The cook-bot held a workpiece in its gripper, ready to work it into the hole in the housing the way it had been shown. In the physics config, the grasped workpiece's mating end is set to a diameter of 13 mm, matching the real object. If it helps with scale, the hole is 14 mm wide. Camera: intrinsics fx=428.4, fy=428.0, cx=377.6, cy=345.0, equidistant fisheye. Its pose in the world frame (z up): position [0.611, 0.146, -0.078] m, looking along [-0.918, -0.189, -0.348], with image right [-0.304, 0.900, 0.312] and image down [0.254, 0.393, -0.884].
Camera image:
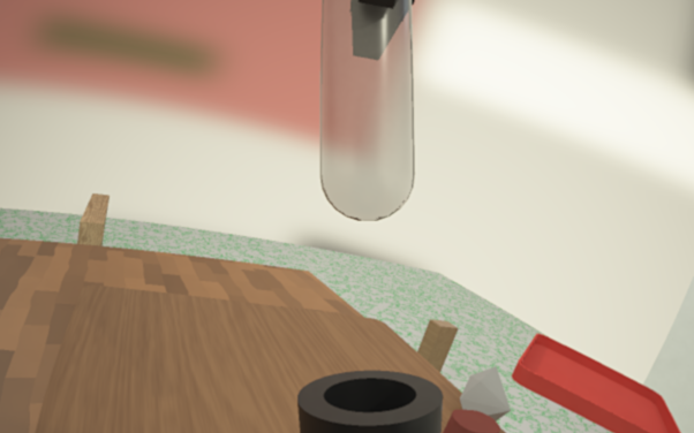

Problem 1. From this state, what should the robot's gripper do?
It's lined up and straight, so slide it straight in.
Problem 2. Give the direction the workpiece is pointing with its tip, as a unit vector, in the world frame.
[0.01, 0.34, -0.94]
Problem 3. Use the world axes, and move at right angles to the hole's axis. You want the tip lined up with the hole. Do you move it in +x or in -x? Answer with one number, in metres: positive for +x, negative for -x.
-0.0004
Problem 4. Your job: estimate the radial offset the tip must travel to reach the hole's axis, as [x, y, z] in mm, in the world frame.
[-0.4, -0.1, 0.0]
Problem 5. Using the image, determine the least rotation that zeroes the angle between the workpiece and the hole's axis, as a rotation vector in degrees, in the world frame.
[0, 0, 0]
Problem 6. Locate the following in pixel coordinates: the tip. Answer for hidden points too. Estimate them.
(367, 220)
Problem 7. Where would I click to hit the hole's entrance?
(370, 393)
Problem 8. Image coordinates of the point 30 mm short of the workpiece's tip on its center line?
(366, 23)
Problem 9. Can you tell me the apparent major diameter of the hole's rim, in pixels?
93 px
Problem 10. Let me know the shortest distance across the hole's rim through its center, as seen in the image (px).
35 px
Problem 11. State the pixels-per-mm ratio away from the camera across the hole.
2.5
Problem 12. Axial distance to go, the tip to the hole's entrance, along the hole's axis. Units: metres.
0.0253 m
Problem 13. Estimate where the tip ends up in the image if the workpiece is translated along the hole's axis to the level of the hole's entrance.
(370, 394)
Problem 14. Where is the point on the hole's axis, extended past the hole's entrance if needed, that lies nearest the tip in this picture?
(367, 221)
